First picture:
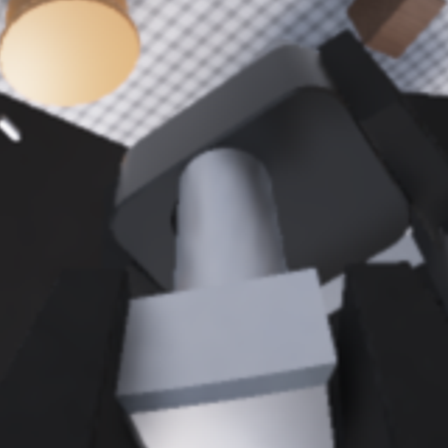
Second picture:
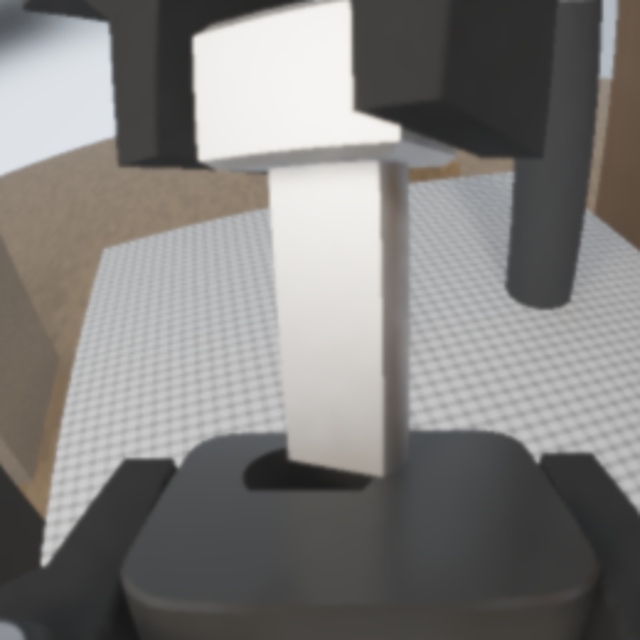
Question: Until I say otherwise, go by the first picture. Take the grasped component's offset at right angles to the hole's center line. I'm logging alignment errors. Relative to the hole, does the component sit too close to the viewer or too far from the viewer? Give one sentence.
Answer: It sits too close to the viewer.
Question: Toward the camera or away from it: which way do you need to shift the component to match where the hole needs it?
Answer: Away
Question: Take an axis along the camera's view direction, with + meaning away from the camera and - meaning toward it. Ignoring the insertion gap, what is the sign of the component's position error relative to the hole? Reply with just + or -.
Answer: -
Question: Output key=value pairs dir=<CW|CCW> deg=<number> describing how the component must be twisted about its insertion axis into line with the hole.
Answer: dir=CCW deg=24
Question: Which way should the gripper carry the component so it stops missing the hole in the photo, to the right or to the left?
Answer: It should carry it to the left.
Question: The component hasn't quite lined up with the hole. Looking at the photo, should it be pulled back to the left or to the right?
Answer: It should be pulled back to the left.
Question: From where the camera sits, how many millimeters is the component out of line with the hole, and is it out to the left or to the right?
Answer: 1.3 mm, to the right
